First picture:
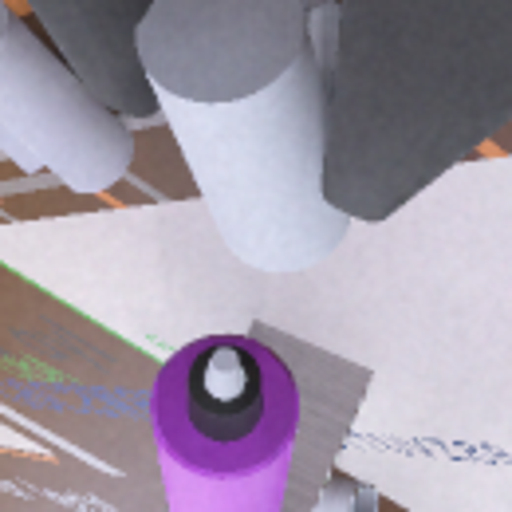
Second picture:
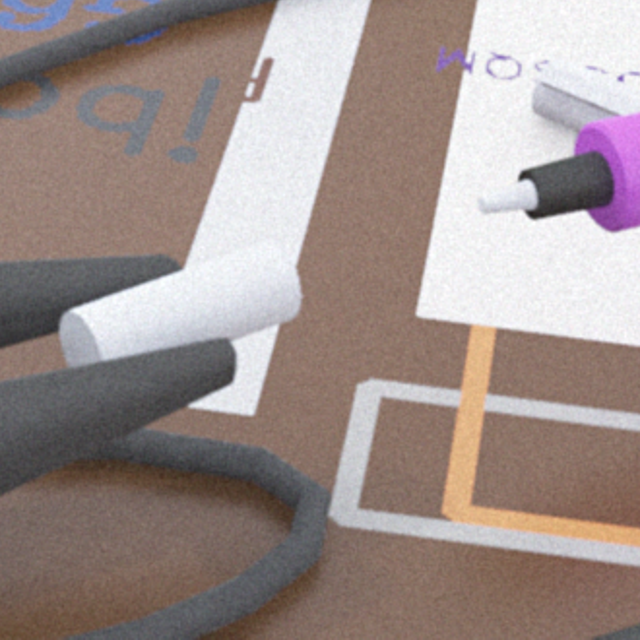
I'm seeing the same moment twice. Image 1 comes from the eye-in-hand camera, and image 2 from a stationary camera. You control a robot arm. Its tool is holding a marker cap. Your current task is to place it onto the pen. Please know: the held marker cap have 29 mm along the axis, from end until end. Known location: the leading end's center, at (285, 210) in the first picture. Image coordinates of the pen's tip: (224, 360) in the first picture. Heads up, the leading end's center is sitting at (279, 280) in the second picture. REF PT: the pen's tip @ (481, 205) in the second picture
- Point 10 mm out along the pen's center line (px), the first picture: (224, 331)
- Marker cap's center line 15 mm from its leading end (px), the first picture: (254, 124)
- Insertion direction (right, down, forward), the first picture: [0.01, 0.34, 0.94]
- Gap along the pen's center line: 27.6 mm
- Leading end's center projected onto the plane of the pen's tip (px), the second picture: (469, 235)
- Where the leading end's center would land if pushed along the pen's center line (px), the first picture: (275, 311)
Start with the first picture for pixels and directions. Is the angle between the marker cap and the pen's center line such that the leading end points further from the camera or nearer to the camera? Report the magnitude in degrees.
Nearer, 3°
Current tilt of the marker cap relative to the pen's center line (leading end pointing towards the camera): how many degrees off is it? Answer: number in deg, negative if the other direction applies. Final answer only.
3
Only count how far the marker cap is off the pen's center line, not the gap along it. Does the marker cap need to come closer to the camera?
Yes.
